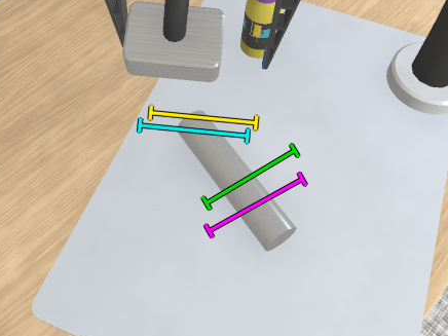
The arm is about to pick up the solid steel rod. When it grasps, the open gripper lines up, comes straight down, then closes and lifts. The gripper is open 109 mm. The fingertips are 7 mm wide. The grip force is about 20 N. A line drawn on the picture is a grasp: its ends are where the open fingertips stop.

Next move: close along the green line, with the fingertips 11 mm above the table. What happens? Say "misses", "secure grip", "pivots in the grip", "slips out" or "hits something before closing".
secure grip
